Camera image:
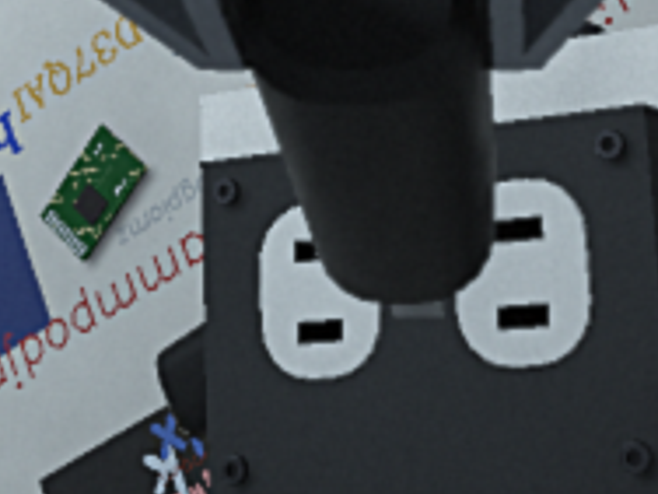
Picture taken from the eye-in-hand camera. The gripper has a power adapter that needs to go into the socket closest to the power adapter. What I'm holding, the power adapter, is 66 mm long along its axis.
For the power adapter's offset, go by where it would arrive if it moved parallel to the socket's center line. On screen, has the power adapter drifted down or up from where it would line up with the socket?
Up
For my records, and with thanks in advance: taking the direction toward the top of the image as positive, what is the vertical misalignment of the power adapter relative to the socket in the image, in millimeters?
+1 mm
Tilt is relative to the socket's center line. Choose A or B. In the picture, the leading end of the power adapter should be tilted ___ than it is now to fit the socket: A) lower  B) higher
B
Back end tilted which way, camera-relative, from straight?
Toward the camera.
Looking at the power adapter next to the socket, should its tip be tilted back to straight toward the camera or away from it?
Its tip should be tilted back toward the camera.
